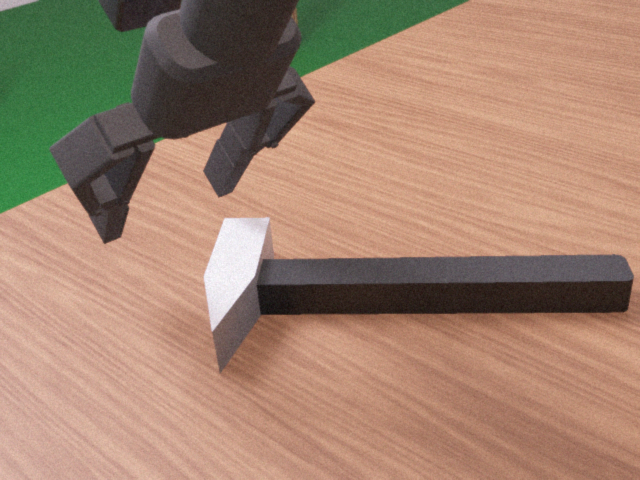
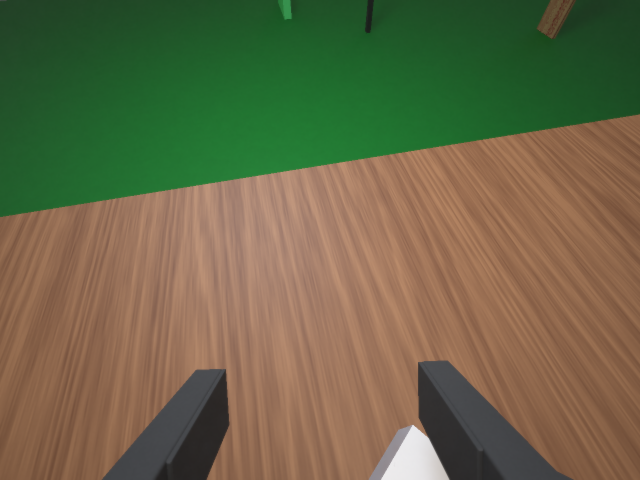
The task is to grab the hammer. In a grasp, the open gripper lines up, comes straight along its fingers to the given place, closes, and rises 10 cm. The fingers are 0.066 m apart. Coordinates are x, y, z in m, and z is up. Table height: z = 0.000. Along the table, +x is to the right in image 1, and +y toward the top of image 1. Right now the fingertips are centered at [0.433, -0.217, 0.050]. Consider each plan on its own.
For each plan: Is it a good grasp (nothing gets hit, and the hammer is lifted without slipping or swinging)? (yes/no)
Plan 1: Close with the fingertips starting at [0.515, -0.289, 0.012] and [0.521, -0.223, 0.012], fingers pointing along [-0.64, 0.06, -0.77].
yes
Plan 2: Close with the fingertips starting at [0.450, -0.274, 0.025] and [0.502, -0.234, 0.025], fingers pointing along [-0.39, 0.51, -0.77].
no
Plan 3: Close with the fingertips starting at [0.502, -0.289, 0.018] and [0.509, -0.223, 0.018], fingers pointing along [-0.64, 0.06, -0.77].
yes
